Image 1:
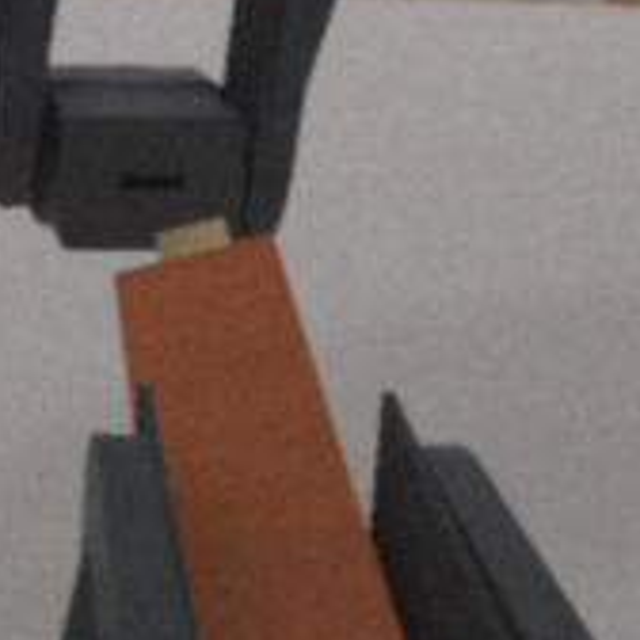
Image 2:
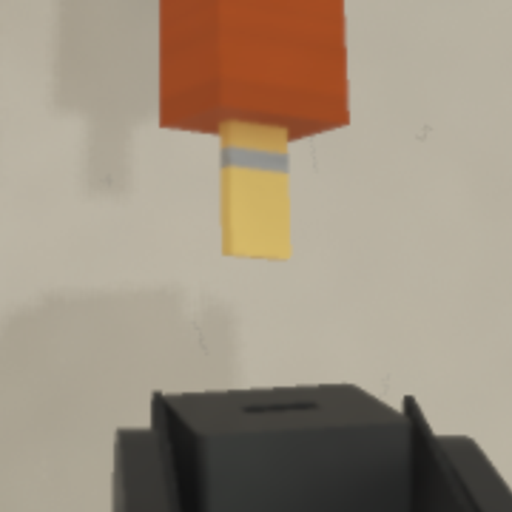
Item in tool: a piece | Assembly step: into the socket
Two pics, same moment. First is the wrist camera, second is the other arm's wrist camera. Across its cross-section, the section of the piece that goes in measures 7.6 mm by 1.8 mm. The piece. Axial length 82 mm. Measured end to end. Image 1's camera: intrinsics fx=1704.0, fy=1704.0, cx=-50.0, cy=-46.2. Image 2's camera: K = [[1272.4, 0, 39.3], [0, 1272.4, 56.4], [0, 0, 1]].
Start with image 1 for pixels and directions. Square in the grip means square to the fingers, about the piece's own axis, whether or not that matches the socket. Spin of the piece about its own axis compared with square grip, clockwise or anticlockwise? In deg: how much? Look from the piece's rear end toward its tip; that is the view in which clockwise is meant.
anticlockwise, 18°

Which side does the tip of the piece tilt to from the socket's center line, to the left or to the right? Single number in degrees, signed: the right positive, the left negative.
5

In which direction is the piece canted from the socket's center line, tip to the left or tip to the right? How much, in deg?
right, 5°

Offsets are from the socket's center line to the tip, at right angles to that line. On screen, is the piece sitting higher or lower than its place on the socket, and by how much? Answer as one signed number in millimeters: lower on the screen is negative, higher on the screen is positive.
-2.0 mm

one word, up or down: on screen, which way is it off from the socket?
down

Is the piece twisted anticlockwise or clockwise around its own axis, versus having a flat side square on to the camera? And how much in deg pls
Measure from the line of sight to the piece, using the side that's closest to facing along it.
anticlockwise, 3°

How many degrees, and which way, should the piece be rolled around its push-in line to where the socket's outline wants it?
18° clockwise.

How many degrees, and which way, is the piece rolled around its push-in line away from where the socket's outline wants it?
18° counterclockwise.

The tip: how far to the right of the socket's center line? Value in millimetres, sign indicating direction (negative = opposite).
1.5

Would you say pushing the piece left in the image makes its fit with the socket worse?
No

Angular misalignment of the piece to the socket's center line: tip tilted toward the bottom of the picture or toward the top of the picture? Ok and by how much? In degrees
up, 14°

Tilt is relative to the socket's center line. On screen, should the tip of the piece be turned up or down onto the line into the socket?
down

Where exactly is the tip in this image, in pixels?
(191, 233)

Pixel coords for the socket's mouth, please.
(151, 183)

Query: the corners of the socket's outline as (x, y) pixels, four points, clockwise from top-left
(119, 174), (185, 174), (184, 192), (118, 192)

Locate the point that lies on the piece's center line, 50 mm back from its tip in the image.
(259, 535)

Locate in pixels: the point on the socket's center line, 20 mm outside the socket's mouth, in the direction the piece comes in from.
(186, 226)

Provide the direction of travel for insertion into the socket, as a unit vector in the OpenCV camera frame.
[-0.07, -0.10, 0.99]

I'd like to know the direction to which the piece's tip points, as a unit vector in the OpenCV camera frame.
[0.02, -0.34, 0.94]

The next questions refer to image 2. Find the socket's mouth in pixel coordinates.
(280, 407)

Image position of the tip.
(256, 257)

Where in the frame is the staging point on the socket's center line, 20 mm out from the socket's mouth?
(275, 214)

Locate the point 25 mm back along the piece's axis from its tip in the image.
(251, 30)

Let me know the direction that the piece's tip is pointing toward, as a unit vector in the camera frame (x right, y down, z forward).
[-0.02, 0.96, -0.27]

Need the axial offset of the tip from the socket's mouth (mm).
15.4 mm

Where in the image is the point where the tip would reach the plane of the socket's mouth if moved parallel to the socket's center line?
(260, 403)

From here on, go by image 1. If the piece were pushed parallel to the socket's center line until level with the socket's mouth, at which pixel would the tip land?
(164, 199)
